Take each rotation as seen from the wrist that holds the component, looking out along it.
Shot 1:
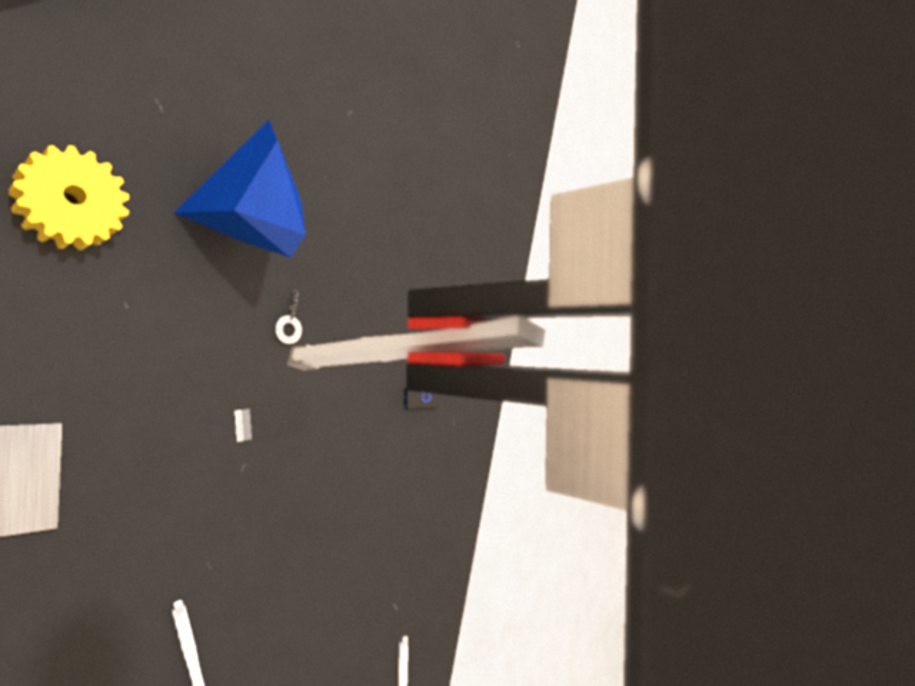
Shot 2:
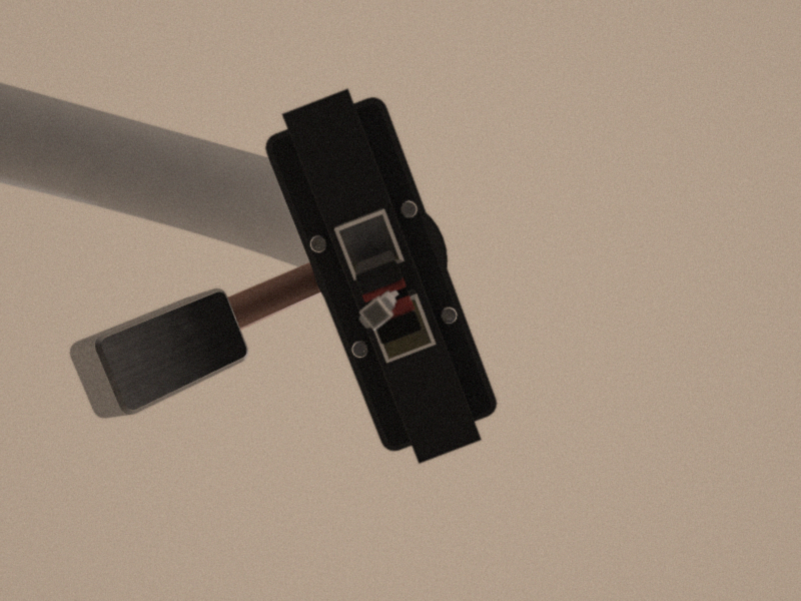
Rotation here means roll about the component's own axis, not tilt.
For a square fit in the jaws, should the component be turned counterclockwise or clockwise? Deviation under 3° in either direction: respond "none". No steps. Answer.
counterclockwise

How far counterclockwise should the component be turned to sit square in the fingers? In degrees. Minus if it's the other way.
+18
